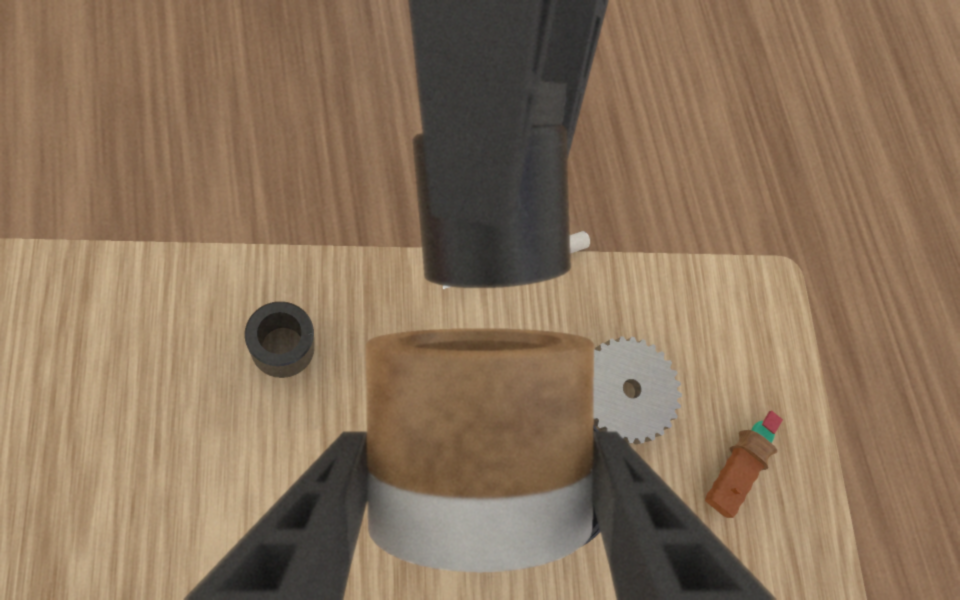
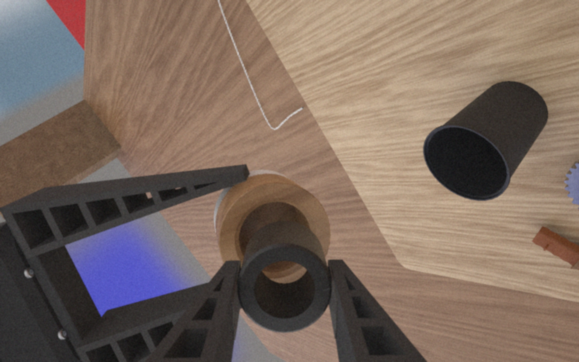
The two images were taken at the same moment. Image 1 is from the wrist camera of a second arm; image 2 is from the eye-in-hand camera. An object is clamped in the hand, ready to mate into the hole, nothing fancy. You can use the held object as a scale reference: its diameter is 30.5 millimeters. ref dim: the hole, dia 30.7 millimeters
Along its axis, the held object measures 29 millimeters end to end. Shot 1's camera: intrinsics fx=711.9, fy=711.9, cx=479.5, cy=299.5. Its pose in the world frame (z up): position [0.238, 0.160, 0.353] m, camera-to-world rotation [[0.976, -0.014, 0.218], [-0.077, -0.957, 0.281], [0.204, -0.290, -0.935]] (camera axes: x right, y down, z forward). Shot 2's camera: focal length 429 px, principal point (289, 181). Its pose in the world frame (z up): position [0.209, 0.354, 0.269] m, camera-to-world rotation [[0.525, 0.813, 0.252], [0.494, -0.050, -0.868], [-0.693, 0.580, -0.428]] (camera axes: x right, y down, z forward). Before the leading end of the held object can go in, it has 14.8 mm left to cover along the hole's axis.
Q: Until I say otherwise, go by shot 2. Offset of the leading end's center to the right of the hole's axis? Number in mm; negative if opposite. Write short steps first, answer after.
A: Leading end at (284, 259), hole at (276, 238)
Gap along the axis ≈ 14.8 mm
Pushed straight in, it lands at (277, 247)
Its miss has a component of 0.6 px right
Scale that way ≈ 2.36 px/mm
Offset = 0.6 / 2.36 = 0.3 mm
Answer: +0.3
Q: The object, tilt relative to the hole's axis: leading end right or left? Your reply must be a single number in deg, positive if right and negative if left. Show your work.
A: Leading end at (284, 259)
20 mm back along its center line: (284, 279)
If it were straight, that would be at (296, 278)
The difference has a component of 11.8 px left
At about 2.89 px/mm, that's 11.8 / 2.89 = 4.1 mm
Its tail end leans asin(4.1 / 20) = 12° that way, so its leading end points right
Answer: +12
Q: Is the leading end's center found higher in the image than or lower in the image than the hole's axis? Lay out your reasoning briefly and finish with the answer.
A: Leading end at (284, 259), hole at (276, 238)
Gap along the axis ≈ 14.8 mm
Pushed straight in, it lands at (277, 247)
Its miss has a component of 8.6 px toward the bottom of the picture
Scale that way ≈ 2.31 px/mm
Offset = 8.6 / 2.31 = 3.7 mm
Answer: lower
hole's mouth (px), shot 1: (480, 339)
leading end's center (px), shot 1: (497, 269)
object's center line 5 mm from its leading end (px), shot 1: (495, 246)
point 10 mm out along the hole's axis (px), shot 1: (480, 292)
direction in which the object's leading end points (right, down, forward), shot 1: [0.06, 0.96, 0.26]
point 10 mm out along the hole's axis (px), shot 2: (281, 246)
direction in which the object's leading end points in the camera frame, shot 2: [-0.01, -0.17, 0.99]
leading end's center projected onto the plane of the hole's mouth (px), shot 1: (497, 340)
